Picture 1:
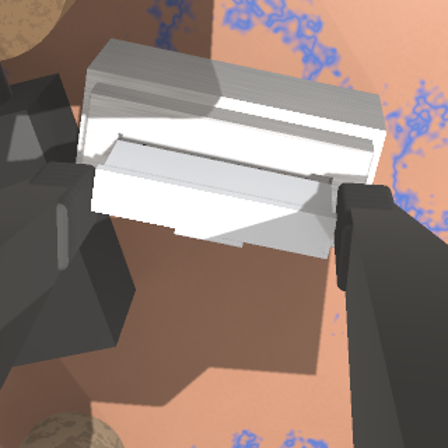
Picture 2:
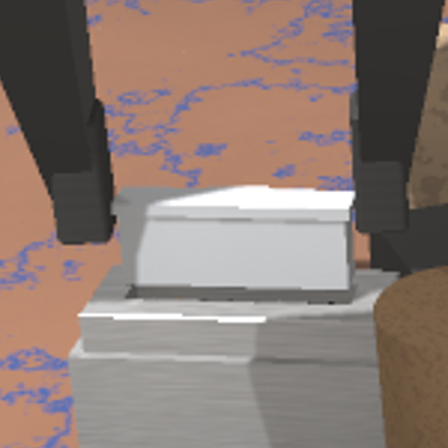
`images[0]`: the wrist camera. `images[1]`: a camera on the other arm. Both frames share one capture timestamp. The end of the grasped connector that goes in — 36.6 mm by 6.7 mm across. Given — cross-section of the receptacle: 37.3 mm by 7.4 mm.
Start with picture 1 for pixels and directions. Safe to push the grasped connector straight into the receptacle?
Yes. It's lined up and straight, so push it straight in.

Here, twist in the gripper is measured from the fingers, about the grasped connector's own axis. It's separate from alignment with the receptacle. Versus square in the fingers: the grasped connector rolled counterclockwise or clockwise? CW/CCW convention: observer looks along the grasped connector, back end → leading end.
clockwise
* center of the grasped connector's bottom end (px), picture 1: (221, 179)
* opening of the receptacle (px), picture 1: (222, 175)
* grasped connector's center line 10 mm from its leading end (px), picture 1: (216, 203)
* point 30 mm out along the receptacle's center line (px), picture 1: (204, 252)
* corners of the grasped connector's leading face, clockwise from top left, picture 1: (118, 139), (331, 183), (322, 218), (112, 175)
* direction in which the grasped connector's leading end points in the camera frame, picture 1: [0.06, -0.45, 0.89]
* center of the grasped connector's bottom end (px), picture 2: (240, 279)
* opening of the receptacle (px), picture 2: (241, 291)
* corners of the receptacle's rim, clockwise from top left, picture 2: (136, 279), (358, 284), (351, 305), (123, 298)
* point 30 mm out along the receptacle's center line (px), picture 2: (227, 118)
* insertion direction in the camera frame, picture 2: [0.02, 0.91, 0.41]
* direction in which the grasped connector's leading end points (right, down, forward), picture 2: [0.02, 0.91, 0.41]
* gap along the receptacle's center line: 2.2 mm
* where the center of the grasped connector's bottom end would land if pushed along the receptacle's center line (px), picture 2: (241, 291)
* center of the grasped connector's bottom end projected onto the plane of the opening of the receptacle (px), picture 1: (222, 174)
